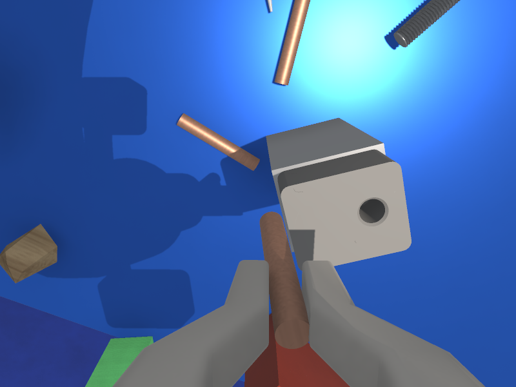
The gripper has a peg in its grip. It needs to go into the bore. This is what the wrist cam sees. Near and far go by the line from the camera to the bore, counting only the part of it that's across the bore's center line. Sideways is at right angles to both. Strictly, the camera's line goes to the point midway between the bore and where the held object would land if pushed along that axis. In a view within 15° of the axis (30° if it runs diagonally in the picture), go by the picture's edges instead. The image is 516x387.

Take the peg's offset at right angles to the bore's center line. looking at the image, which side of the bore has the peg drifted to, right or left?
left

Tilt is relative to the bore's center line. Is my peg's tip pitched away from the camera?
No.

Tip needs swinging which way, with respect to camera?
Away from the camera.
